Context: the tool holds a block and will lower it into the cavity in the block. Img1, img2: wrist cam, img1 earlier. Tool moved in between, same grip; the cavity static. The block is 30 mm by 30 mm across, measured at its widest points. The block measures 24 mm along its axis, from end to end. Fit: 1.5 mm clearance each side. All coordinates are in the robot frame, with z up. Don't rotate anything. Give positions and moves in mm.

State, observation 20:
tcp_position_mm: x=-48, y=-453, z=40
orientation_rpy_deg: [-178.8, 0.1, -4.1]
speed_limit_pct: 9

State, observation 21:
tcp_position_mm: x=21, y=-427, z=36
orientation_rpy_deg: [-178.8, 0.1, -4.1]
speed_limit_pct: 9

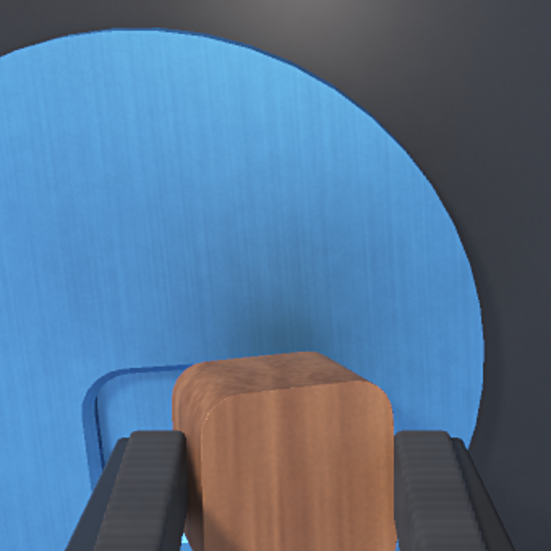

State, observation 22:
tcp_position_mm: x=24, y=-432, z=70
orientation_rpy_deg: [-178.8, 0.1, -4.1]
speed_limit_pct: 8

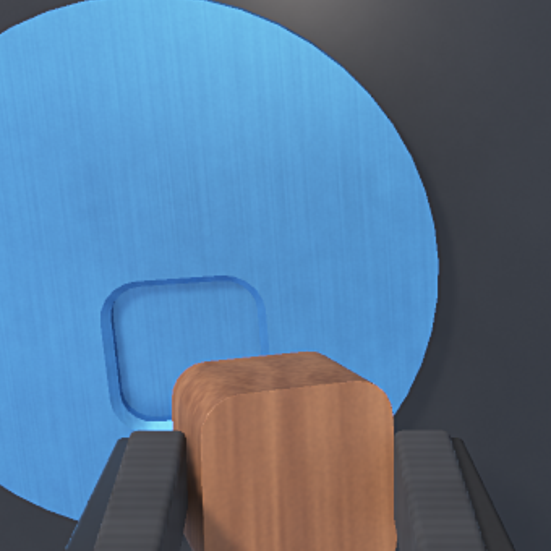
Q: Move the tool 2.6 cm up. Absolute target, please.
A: x=24, y=-432, z=96
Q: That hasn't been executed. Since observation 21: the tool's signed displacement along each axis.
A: x=3, y=-5, z=34
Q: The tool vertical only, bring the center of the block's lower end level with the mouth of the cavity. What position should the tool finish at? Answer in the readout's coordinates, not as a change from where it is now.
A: x=24, y=-432, z=23
